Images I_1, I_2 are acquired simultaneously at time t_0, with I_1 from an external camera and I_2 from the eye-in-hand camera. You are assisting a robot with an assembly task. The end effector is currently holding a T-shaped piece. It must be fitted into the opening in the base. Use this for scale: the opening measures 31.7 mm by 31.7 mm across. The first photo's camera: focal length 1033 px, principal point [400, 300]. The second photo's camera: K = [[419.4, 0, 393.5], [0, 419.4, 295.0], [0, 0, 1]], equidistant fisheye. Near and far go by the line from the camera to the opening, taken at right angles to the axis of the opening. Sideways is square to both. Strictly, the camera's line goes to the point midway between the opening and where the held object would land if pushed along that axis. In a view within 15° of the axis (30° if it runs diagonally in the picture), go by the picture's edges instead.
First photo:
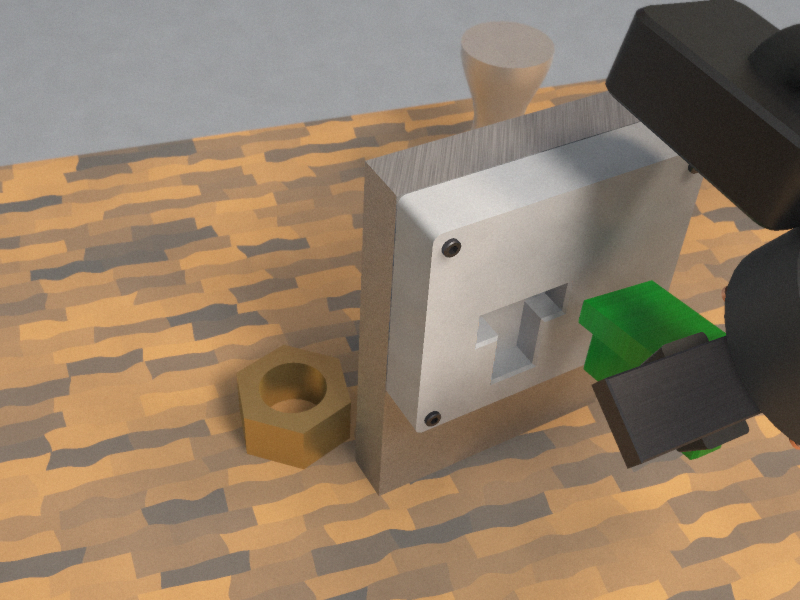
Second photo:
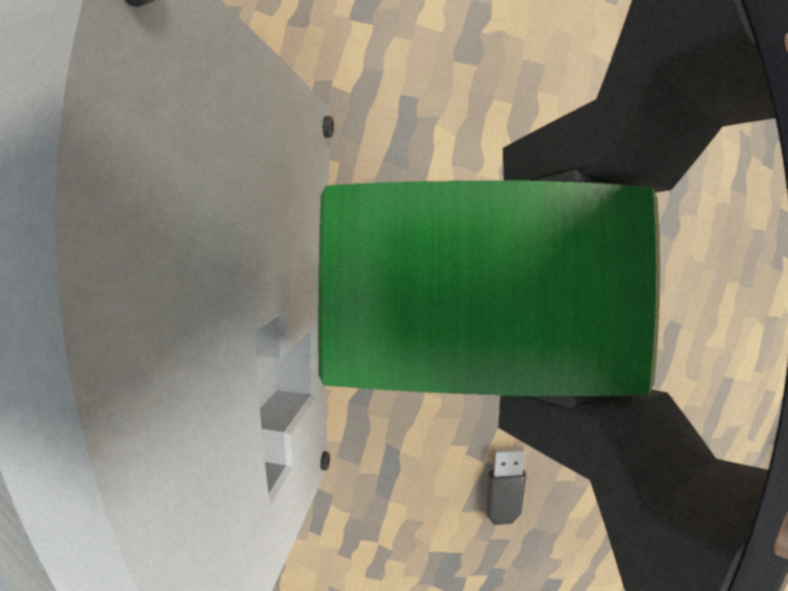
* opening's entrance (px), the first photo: [520, 338]
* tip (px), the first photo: [605, 325]
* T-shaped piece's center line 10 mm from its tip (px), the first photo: [627, 343]
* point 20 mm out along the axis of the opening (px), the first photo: [558, 381]
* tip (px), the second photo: [345, 285]
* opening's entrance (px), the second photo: [293, 389]
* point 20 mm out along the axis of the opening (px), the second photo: [392, 398]
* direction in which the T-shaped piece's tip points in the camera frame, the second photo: [-0.98, -0.02, 0.19]
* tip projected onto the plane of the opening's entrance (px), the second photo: [280, 282]
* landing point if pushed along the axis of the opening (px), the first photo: [581, 302]

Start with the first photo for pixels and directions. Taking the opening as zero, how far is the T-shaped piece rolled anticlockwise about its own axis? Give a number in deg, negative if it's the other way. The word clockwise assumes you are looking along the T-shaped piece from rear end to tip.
-9

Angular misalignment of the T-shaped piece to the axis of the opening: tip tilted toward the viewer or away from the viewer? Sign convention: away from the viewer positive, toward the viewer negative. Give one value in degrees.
3

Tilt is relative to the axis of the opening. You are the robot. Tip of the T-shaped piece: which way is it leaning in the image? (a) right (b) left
b

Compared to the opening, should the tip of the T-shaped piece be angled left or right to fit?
Right.

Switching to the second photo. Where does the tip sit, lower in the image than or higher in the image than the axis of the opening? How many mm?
19.7 mm higher

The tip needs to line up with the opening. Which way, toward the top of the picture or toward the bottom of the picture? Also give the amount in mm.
19.7 mm down
